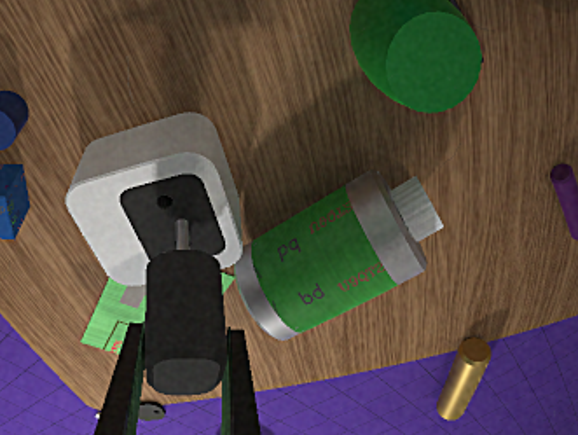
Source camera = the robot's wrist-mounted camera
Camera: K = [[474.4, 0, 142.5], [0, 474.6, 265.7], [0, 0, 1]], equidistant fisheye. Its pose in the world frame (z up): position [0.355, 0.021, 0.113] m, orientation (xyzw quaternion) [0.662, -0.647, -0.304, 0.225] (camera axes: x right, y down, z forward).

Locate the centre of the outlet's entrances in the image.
(174, 223)
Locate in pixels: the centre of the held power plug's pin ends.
(181, 239)
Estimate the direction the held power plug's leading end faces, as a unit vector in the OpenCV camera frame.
[0.02, -0.82, 0.57]
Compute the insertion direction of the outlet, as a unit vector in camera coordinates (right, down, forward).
[0.11, -0.69, 0.71]
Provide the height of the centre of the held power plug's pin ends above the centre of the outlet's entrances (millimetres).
3.5 mm
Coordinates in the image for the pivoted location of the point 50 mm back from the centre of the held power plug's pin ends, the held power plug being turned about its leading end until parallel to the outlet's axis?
(171, 358)
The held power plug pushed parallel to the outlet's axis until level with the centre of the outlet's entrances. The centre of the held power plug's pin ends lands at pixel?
(181, 233)
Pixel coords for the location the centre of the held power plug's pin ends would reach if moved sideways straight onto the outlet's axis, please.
(173, 229)
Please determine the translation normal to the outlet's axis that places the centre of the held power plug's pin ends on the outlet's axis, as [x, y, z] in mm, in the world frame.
[4.3, 2.8, 0.0]
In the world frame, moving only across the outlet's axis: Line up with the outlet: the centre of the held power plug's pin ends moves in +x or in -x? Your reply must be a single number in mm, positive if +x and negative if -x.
+4.3
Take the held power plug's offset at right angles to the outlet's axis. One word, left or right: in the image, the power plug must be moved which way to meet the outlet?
left
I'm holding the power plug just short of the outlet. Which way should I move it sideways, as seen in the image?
Left.
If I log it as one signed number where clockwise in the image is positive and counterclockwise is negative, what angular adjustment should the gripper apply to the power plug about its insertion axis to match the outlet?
-20°
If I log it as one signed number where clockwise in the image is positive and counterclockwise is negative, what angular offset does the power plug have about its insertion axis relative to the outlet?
20°
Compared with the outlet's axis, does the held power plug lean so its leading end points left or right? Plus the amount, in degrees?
left, 5 degrees
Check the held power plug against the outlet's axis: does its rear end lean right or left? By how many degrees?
right, 5 degrees
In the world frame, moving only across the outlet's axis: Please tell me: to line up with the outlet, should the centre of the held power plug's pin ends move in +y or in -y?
+y
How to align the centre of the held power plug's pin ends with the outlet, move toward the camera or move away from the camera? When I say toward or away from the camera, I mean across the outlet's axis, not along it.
toward
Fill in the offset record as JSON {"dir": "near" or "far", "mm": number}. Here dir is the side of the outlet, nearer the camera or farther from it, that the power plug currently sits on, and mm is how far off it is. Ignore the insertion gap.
{"dir": "far", "mm": 4.2}
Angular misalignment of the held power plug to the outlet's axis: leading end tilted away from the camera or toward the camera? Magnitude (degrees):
toward, 11 degrees
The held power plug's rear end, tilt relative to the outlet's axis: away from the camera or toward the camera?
away
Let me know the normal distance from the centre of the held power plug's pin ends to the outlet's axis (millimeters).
5.1 mm
